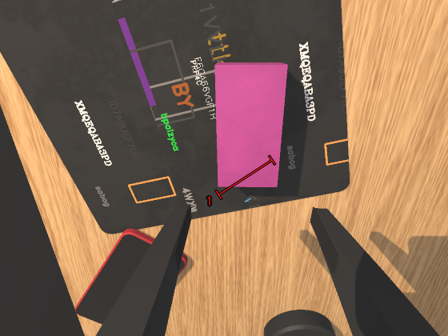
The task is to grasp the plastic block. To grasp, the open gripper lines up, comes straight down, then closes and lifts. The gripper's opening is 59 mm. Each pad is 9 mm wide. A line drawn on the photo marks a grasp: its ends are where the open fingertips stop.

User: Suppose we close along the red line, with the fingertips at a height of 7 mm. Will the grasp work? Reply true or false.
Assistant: false
